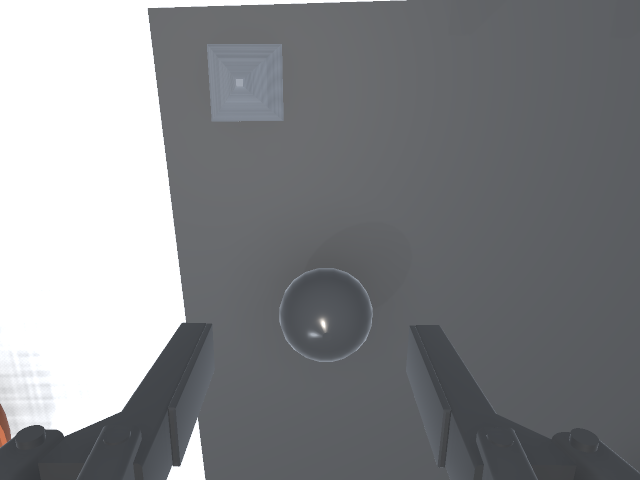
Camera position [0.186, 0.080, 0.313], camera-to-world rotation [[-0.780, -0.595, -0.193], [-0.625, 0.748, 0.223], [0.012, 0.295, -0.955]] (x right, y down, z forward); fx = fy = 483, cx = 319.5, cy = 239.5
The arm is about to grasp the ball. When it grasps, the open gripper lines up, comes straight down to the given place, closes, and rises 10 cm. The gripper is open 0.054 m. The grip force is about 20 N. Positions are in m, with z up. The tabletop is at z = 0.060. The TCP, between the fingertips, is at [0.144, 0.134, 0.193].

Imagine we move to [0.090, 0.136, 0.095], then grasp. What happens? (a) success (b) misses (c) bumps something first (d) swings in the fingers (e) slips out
c

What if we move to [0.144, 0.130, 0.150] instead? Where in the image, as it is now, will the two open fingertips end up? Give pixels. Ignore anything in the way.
[244, 278] and [393, 279]

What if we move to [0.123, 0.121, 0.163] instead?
[304, 309] and [462, 310]

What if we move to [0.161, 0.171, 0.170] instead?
[122, 362] and [283, 363]

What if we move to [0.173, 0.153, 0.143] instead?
[147, 271] and [291, 273]

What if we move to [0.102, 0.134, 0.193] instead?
[331, 425] and [512, 426]

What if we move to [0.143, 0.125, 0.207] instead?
[228, 352] and [445, 354]

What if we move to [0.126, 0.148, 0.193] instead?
[236, 413] and [421, 414]

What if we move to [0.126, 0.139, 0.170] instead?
[261, 352] and [422, 354]
